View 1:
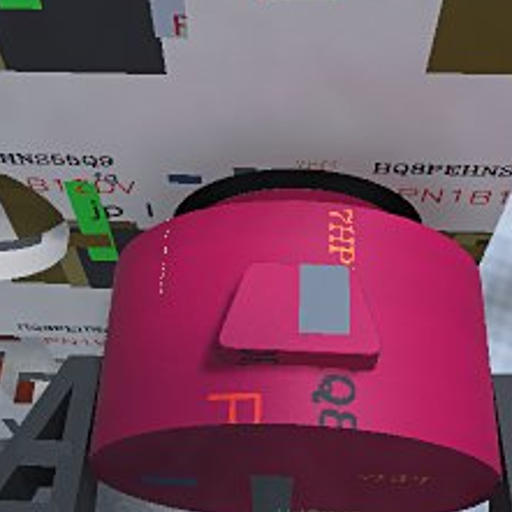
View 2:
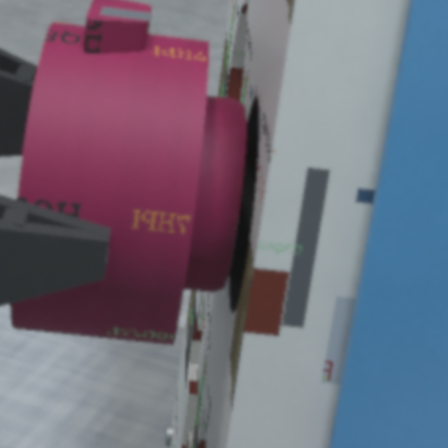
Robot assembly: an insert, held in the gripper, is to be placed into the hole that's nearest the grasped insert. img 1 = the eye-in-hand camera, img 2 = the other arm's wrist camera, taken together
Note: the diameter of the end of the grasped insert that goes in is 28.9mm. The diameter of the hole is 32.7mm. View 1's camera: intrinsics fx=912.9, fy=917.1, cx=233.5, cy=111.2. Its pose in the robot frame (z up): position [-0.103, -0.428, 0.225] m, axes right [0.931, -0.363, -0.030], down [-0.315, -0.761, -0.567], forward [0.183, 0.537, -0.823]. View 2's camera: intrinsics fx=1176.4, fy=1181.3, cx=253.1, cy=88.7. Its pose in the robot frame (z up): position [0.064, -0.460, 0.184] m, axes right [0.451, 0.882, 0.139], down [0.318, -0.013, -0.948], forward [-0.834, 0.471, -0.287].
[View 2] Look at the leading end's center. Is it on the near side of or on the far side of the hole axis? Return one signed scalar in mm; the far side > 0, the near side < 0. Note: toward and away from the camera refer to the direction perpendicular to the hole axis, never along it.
-0.4
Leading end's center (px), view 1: (296, 241)
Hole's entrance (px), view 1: (295, 233)
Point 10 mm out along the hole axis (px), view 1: (295, 305)
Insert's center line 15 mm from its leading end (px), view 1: (294, 355)
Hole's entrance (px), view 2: (243, 203)
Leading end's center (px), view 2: (233, 196)
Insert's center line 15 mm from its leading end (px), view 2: (133, 184)
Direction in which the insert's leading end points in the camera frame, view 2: [0.99, 0.12, 0.08]
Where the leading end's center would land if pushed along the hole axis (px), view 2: (244, 197)
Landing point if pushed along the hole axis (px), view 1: (296, 229)
